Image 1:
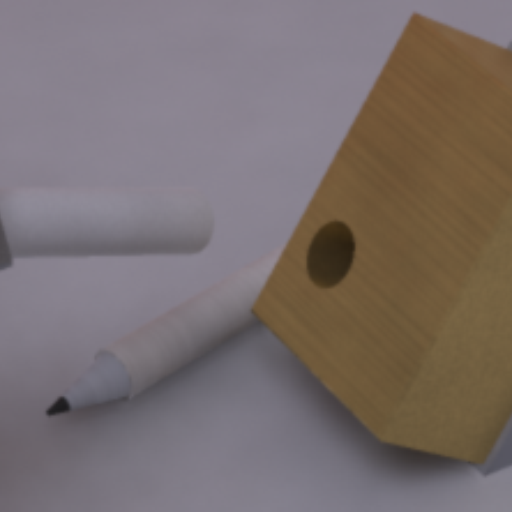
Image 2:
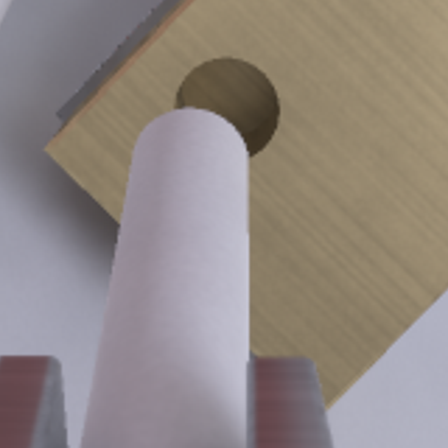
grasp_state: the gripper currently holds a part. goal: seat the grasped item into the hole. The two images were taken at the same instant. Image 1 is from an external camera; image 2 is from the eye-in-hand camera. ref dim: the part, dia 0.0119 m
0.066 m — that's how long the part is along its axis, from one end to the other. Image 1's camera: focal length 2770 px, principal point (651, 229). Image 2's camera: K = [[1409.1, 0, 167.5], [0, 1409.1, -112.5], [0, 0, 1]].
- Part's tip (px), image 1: (191, 221)
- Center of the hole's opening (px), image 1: (330, 254)
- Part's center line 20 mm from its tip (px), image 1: (106, 222)
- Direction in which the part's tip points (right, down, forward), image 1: [0.61, -0.01, 0.79]
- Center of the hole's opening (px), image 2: (226, 110)
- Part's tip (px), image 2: (190, 162)
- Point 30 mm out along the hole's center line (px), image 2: (220, 159)
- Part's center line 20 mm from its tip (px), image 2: (181, 260)
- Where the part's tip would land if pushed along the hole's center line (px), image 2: (202, 110)
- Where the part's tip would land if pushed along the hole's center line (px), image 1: (319, 258)

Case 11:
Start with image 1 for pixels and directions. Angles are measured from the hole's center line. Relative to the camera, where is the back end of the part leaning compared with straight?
Toward the camera

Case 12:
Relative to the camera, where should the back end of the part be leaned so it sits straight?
Away from the camera

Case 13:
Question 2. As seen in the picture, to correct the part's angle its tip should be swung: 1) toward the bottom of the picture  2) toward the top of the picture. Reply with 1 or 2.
1

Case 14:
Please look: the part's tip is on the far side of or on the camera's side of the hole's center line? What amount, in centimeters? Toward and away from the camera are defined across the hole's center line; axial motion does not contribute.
0.3 cm to the far side

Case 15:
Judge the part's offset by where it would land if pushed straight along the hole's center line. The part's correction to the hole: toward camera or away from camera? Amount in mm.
Toward camera, 3 mm.
